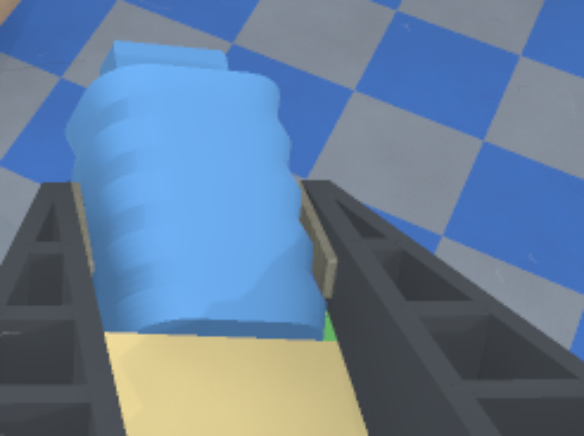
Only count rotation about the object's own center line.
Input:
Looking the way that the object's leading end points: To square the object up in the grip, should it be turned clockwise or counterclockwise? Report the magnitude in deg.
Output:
13° counterclockwise

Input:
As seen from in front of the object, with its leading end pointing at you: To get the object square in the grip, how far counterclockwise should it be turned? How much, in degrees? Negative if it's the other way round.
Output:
-13

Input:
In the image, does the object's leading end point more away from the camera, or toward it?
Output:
away
